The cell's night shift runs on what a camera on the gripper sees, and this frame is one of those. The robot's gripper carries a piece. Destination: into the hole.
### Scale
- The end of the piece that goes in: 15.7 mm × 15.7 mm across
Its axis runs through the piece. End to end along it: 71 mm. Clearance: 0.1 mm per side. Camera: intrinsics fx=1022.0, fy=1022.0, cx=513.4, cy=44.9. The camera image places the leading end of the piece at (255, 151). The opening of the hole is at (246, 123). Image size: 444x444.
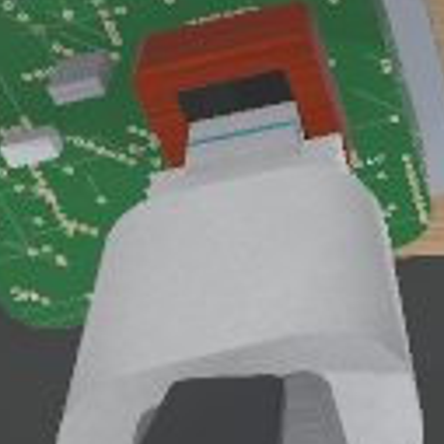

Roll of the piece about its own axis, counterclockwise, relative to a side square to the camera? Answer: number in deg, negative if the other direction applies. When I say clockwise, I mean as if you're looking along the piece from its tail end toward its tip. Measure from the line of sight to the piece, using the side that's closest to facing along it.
14
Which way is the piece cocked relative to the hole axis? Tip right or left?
Left
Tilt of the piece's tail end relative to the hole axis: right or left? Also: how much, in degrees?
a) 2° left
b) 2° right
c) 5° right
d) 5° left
b
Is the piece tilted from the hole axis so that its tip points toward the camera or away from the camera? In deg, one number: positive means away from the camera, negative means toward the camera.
5
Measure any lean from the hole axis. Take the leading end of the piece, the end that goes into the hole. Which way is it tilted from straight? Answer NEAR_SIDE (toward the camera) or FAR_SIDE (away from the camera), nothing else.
FAR_SIDE
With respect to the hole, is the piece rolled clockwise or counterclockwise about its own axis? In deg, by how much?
4° clockwise
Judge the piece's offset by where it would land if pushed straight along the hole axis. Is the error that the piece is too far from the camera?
Yes
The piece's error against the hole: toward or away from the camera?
Away
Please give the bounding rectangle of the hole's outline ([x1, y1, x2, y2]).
[178, 71, 309, 173]
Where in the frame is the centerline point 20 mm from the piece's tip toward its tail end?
(253, 229)
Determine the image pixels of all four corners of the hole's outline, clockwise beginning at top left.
(178, 95), (280, 71), (309, 150), (212, 173)
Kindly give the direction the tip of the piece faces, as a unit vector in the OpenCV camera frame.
[-0.21, -0.45, 0.87]
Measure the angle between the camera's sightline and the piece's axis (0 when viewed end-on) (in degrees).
32
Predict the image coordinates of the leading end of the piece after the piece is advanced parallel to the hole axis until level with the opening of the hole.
(257, 135)
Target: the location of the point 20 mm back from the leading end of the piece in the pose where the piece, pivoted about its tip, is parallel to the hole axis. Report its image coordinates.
(247, 239)
